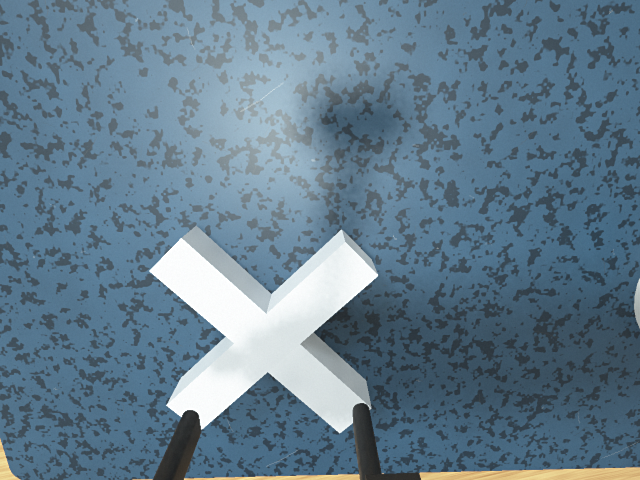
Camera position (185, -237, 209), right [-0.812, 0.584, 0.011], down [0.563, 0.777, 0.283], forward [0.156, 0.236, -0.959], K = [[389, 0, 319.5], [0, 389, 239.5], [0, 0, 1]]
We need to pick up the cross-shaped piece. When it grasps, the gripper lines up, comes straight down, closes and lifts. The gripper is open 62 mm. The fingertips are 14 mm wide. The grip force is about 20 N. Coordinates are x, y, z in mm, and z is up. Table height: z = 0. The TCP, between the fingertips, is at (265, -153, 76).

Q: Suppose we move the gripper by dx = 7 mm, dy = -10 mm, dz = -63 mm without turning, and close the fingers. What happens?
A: It's held firmly, and lifts cleanly.

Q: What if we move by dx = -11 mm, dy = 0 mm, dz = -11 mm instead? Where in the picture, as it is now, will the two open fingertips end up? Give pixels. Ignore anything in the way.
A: (228, 389) and (371, 383)

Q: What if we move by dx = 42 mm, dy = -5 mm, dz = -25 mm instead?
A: (142, 418) and (270, 413)
